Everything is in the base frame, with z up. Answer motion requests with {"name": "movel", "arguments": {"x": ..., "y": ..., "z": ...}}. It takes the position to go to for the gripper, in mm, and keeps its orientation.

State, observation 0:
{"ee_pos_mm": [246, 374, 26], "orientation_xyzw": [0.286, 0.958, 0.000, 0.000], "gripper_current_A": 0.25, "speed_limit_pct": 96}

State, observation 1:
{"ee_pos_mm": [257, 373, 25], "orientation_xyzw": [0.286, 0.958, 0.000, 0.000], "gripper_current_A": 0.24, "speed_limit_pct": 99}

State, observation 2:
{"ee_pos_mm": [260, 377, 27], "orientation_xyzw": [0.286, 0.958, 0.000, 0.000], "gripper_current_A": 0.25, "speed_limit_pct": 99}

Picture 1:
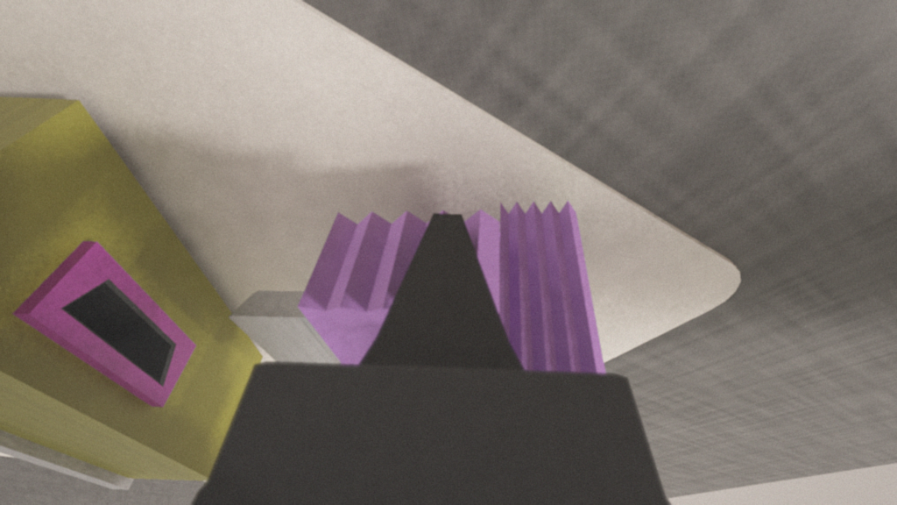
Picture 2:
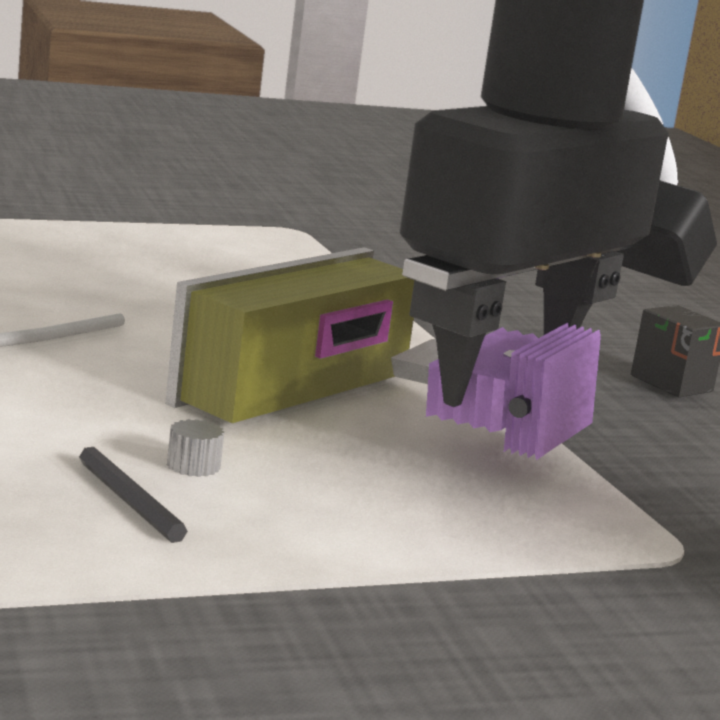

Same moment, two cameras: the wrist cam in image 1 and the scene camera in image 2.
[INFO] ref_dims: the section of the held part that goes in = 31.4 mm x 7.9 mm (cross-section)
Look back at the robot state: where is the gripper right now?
[260, 377, 27]
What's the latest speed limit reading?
99%
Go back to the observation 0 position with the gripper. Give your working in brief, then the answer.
Now at [260, 377, 27]
Move by [-14, -3, -1]
x: 260 - 14 = 246
y: 377 - 3 = 374
z: 27 - 1 = 26
=> {"name": "movel", "arguments": {"x": 246, "y": 374, "z": 26}}
